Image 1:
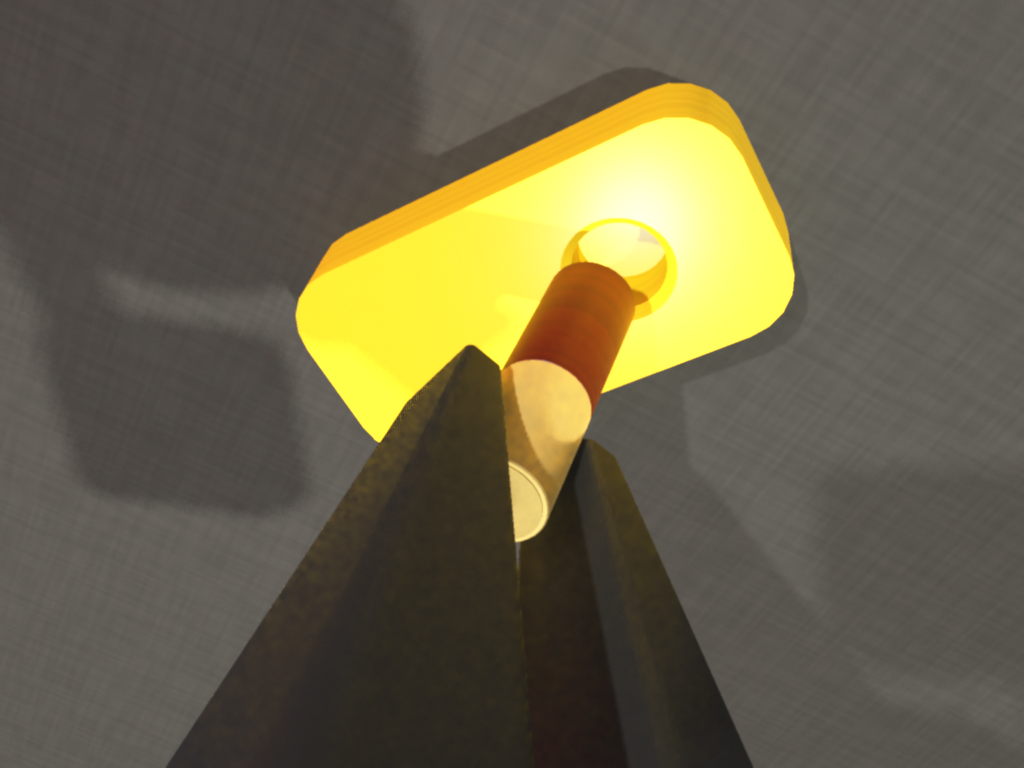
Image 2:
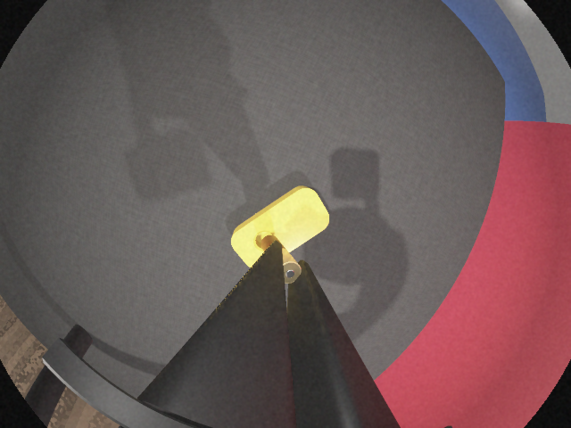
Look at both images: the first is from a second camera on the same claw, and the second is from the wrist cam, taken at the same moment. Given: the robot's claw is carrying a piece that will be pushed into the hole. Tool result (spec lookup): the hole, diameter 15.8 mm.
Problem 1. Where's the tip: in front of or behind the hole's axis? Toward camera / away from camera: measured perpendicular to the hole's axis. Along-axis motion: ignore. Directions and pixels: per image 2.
in front
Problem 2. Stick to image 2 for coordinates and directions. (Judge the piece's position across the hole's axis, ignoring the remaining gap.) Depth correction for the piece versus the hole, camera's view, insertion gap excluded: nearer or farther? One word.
farther
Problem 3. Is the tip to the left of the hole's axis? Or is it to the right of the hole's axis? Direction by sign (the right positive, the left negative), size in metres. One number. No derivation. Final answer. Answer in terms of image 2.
+0.004
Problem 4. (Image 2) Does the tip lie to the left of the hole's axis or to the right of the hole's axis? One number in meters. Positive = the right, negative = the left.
+0.004
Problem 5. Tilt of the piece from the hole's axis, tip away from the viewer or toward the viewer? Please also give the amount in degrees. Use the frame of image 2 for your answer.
away, 2°
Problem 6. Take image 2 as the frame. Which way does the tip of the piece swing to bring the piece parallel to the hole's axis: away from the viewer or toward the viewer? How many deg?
toward, 2°
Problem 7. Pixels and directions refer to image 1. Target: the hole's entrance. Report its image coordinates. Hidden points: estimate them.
(618, 271)
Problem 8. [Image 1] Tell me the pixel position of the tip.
(592, 300)
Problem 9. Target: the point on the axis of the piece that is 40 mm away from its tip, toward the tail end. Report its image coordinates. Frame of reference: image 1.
(517, 452)
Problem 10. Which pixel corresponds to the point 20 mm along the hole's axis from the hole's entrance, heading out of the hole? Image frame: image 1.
(610, 334)
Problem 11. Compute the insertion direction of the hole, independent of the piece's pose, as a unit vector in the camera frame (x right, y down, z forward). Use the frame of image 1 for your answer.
[0.14, -0.55, 0.83]
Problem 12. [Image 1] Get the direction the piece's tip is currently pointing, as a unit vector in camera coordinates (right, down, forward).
[0.30, -0.56, 0.77]
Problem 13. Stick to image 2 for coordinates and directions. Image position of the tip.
(269, 243)
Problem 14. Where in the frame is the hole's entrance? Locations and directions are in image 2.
(264, 241)
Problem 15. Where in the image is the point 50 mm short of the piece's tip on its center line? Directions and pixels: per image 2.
(289, 273)
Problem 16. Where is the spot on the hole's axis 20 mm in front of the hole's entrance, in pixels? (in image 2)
(265, 251)
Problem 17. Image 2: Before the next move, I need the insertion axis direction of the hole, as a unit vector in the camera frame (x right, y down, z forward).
[-0.13, -0.26, 0.96]
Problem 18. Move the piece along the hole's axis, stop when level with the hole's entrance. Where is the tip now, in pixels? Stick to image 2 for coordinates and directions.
(269, 239)
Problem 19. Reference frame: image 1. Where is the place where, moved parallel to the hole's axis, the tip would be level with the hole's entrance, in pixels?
(595, 276)
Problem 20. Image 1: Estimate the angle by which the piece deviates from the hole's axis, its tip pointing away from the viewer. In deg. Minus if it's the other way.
-3
